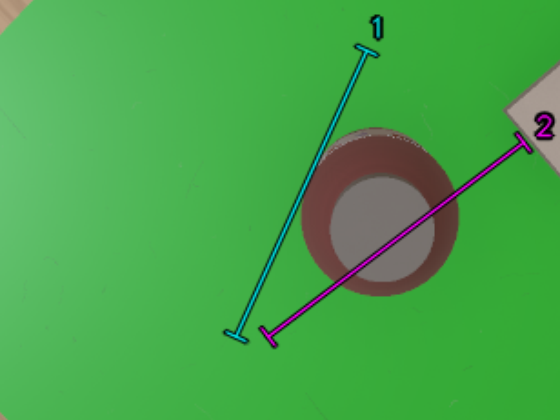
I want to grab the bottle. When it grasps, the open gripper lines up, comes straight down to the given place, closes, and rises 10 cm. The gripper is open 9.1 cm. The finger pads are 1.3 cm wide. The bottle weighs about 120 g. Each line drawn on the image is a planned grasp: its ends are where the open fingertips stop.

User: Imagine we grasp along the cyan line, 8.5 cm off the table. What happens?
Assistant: It slips out as the fingers close.
